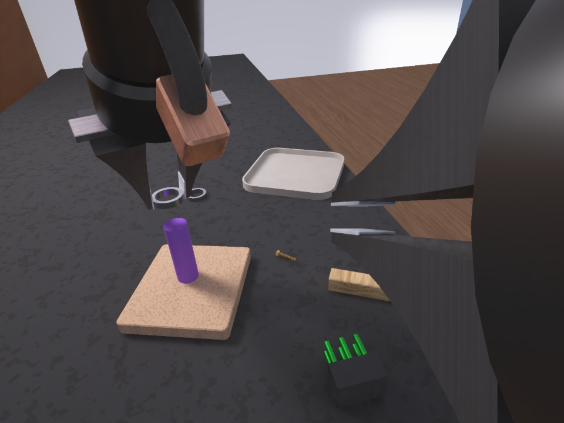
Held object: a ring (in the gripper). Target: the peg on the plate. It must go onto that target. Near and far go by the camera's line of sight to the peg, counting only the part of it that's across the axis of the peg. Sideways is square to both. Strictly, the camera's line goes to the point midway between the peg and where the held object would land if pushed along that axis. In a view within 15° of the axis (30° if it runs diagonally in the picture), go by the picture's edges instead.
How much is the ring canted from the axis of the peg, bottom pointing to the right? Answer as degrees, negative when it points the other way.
0.0
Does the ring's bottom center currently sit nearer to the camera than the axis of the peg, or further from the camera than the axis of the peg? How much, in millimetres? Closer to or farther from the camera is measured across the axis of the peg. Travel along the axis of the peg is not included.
Further, 20.9 mm
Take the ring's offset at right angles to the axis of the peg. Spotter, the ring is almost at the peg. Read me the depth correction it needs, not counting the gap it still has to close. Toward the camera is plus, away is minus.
+20.9 mm
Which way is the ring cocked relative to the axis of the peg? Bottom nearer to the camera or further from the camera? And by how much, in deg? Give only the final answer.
0.0 degrees
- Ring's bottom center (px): (168, 201)
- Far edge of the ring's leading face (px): (166, 193)
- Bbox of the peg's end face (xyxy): [163, 217, 186, 231]
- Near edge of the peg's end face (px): (176, 230)
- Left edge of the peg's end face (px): (163, 227)
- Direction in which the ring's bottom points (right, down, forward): [0.04, 0.83, 0.55]
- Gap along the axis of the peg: 13.3 mm
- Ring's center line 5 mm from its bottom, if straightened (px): (167, 196)
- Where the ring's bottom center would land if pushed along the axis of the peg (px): (171, 212)
